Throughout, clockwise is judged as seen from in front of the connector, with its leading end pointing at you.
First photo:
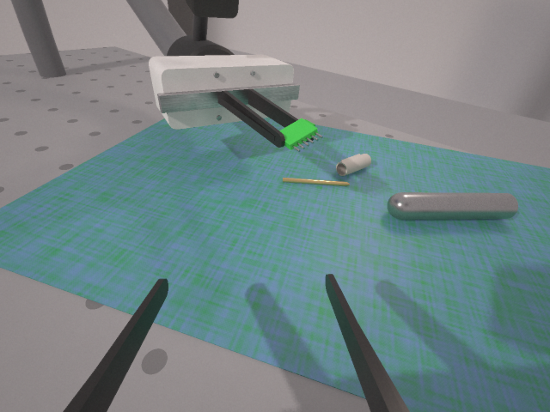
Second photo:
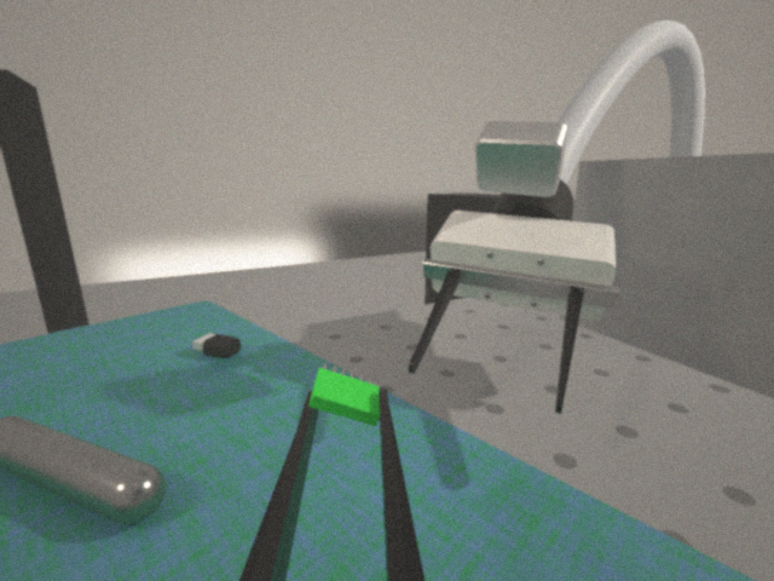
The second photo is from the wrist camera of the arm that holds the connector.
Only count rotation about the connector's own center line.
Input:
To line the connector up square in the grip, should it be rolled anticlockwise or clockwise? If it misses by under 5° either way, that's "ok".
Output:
clockwise
